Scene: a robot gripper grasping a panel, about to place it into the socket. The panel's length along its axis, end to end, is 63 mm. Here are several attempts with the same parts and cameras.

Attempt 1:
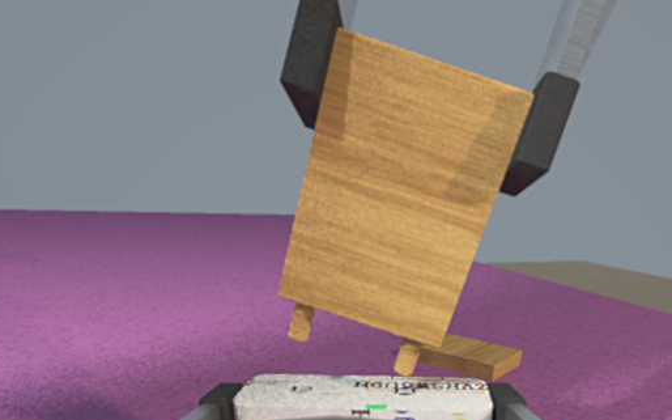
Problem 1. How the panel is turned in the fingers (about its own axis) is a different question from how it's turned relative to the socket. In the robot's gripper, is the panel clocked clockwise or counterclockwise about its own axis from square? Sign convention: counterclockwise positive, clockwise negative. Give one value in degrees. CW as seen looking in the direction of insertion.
0
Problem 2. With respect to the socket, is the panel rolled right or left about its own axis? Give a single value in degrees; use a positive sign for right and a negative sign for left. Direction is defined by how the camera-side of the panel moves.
0
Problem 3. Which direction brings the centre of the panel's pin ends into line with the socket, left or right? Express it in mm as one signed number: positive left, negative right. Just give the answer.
-0.2
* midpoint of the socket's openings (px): (352, 389)
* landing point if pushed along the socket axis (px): (351, 392)
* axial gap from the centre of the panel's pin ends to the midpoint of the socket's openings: 9.7 mm

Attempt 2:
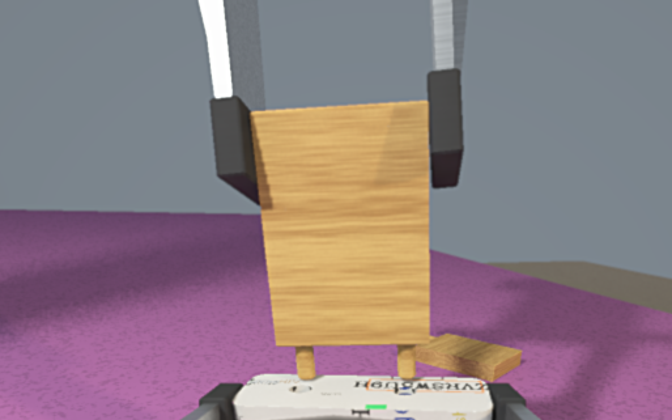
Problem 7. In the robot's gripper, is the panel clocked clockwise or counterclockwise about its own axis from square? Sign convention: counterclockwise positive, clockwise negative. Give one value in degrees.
0
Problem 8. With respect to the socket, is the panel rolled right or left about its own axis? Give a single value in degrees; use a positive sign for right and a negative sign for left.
0
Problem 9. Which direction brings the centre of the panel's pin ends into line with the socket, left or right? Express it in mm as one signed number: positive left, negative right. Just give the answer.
1.2
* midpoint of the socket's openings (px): (352, 389)
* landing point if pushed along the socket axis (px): (356, 380)
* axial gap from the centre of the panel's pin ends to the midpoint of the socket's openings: 0.9 mm

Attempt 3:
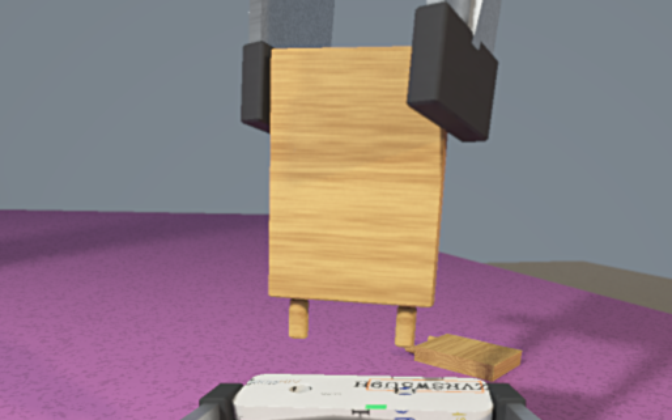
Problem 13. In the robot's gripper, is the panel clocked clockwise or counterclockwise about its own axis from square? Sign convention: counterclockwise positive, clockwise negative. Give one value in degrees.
22
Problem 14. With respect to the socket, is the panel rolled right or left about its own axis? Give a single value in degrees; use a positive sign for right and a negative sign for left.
-6
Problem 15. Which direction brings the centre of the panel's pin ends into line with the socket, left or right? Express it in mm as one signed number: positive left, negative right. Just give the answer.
-0.1
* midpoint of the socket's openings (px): (352, 389)
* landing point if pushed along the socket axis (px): (352, 389)
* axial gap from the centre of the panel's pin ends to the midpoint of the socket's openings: 12.4 mm

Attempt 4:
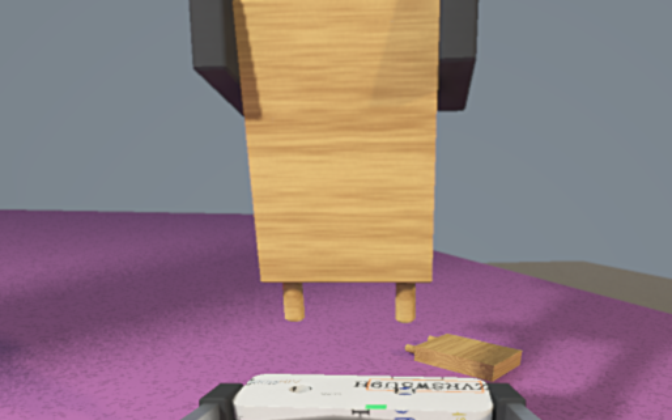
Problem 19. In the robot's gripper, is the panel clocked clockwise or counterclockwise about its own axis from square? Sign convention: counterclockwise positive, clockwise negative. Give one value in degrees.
0
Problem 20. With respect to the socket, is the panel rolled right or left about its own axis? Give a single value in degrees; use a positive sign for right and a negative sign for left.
0
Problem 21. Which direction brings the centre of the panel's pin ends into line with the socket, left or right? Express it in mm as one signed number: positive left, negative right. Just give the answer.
0.0
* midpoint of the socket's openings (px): (352, 389)
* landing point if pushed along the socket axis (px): (352, 389)
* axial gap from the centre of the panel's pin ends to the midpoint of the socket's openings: 18.0 mm

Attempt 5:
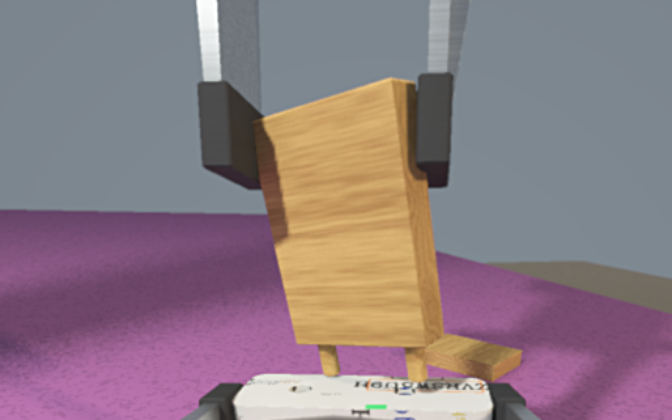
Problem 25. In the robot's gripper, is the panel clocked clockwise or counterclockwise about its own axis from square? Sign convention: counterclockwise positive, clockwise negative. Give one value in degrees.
-26
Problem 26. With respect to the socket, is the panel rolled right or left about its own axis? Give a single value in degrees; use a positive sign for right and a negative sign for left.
-27
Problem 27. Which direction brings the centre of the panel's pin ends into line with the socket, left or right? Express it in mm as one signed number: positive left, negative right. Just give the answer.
5.5
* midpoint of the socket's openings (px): (352, 389)
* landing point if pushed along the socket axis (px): (373, 384)
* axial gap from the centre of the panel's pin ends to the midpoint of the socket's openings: 2.2 mm
